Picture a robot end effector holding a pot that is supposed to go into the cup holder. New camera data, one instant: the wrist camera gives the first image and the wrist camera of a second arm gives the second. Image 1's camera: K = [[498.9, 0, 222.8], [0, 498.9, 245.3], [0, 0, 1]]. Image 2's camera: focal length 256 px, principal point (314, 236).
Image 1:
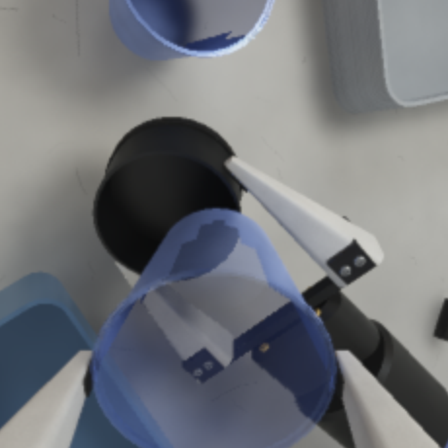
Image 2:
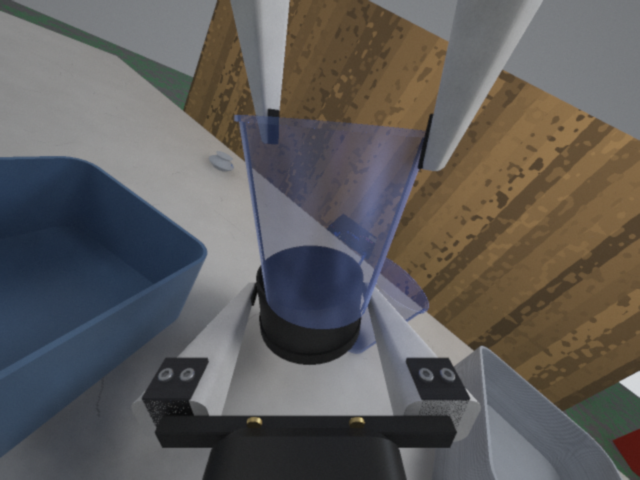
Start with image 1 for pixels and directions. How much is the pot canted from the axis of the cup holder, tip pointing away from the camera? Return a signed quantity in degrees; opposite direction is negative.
7
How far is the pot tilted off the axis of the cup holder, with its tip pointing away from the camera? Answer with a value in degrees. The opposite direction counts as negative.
7
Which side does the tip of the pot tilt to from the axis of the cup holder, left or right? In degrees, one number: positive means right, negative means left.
1
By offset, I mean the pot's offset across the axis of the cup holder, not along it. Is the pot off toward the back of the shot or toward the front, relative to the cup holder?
Toward the back
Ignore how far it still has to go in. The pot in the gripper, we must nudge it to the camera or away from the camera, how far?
To the camera, 14.9 mm.
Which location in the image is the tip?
(217, 262)
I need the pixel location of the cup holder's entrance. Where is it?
(167, 221)
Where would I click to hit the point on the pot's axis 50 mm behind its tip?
(215, 323)
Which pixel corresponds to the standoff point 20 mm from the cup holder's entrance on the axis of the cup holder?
(163, 244)
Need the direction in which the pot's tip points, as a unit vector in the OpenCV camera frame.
[0.00, -0.42, 0.91]
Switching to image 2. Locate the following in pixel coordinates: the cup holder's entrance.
(309, 271)
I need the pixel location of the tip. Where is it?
(317, 292)
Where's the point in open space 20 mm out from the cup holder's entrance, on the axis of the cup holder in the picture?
(309, 244)
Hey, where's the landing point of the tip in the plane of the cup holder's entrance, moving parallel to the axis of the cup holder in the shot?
(317, 303)
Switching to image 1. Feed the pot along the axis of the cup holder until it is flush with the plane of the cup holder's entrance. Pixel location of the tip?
(217, 254)
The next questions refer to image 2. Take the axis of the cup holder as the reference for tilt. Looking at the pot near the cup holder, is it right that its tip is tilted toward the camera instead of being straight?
Yes
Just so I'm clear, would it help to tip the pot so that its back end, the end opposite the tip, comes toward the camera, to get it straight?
Yes
